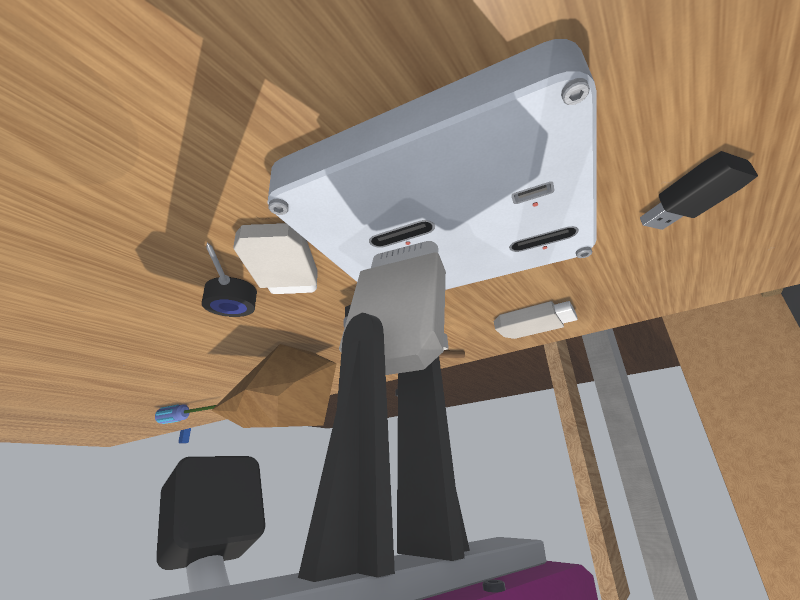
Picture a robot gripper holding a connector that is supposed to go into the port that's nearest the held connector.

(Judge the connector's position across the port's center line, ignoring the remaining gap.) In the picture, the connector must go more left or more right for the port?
More left
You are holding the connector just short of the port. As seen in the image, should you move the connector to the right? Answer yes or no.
No
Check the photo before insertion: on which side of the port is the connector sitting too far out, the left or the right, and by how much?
The right, 0.9 mm
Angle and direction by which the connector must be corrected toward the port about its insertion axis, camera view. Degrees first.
3° counterclockwise
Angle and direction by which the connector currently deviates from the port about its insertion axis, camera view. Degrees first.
3° clockwise
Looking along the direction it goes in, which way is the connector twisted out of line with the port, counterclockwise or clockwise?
It's twisted 3° clockwise out of line.
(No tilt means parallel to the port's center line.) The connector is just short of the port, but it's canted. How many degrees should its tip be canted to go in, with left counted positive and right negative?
+8°
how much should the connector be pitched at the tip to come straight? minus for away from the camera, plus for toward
+21°
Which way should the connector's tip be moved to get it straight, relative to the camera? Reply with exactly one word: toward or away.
toward
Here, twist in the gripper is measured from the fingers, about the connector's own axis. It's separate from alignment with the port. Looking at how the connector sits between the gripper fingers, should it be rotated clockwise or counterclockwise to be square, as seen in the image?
Counterclockwise
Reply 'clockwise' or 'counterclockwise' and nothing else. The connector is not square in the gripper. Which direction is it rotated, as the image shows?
clockwise
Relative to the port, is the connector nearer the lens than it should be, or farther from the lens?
Nearer
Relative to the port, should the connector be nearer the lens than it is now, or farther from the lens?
Farther
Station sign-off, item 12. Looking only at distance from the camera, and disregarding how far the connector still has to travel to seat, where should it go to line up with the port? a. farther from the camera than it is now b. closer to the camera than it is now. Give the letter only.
a
